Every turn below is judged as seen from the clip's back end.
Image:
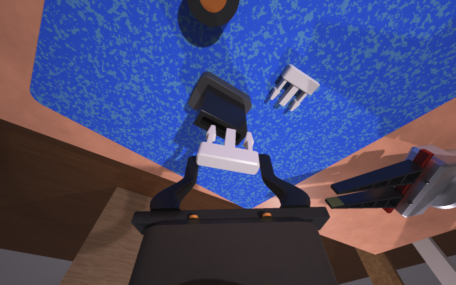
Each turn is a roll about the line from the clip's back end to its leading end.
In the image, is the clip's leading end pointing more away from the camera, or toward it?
Away
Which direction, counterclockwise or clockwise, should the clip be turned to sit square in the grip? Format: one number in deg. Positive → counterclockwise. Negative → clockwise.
11.8
